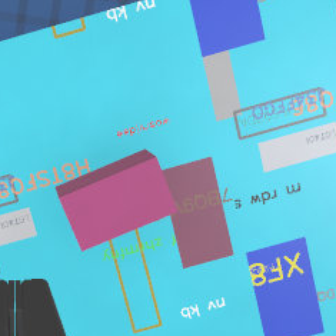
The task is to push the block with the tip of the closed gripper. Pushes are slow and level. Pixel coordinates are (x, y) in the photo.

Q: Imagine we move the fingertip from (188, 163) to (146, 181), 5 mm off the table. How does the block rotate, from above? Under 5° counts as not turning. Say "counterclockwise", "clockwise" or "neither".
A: neither

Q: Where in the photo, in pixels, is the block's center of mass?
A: (114, 198)
